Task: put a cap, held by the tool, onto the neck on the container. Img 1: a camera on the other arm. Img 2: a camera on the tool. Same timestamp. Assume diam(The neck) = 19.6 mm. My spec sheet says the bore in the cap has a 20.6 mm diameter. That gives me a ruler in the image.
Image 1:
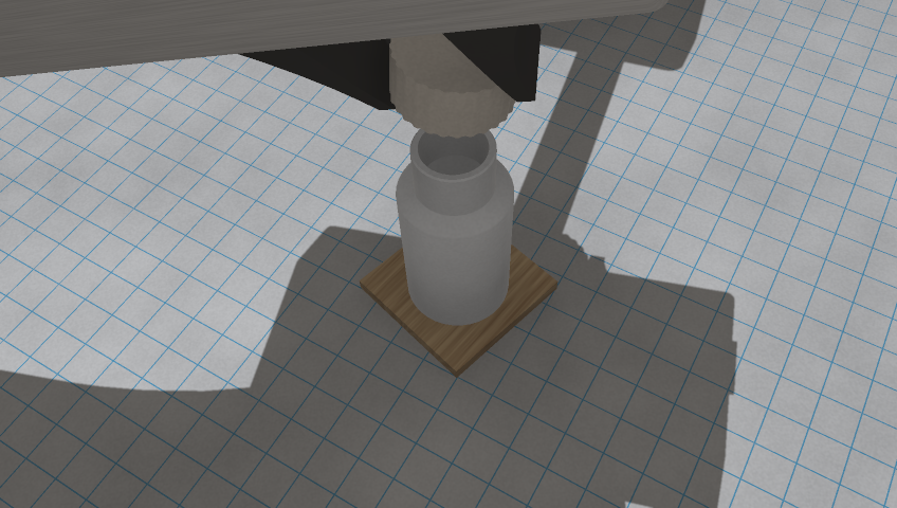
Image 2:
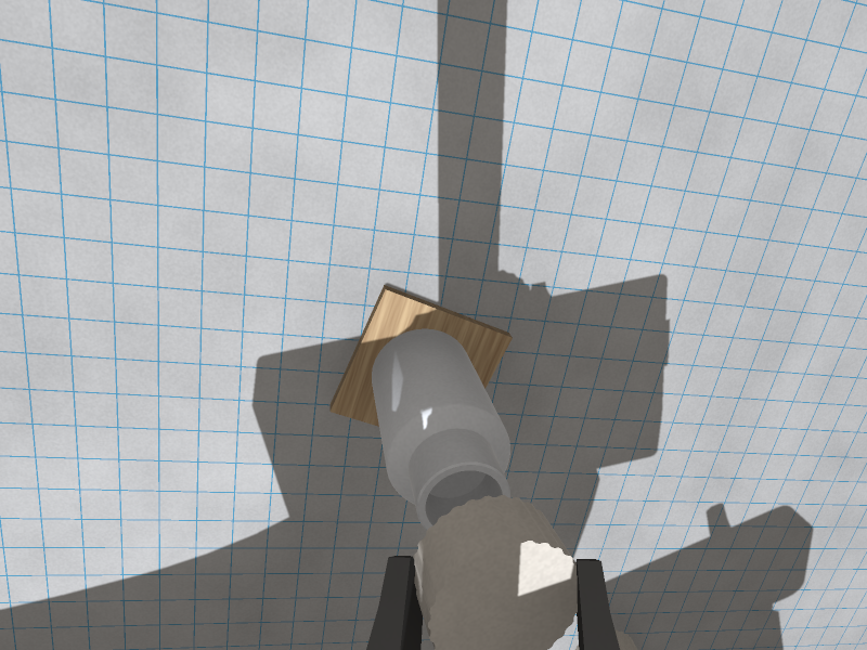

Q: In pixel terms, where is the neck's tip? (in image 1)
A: (453, 147)
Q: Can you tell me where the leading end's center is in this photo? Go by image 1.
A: (452, 91)
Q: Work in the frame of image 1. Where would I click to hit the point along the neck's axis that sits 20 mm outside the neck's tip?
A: (450, 81)
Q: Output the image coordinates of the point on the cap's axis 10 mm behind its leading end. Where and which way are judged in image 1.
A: (456, 53)
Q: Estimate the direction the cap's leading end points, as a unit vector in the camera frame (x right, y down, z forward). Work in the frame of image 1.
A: [-0.06, 0.57, 0.82]
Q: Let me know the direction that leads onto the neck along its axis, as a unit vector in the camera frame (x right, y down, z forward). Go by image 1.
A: [0.03, 0.56, 0.83]
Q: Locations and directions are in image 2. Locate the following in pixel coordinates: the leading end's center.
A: (484, 558)
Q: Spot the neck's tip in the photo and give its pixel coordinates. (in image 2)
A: (464, 503)
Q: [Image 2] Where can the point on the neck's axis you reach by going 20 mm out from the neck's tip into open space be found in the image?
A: (489, 578)
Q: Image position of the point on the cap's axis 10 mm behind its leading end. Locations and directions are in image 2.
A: (503, 600)
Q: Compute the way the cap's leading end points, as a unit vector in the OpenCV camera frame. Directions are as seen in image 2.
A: [-0.25, -0.34, 0.91]
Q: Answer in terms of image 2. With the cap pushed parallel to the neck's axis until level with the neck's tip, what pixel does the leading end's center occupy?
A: (464, 499)
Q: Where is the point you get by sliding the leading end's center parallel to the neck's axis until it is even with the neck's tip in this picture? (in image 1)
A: (454, 144)
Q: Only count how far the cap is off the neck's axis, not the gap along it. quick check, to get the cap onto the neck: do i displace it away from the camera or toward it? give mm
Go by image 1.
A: toward the camera, 1 mm
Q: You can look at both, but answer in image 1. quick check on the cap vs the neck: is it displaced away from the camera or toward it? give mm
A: away from the camera, 1 mm
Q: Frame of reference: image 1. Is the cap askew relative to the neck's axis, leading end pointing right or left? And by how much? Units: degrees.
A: Left, 5 degrees
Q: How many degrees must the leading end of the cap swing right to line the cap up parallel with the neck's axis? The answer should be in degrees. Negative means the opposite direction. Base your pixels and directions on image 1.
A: 5
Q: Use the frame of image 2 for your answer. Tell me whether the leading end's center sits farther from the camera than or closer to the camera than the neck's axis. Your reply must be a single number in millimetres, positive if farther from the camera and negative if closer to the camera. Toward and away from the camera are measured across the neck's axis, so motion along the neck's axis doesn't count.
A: -1
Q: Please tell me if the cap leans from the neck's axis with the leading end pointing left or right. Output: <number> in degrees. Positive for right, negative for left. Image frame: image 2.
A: -5
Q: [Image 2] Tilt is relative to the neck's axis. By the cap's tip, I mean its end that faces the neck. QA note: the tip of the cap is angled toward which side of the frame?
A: Left
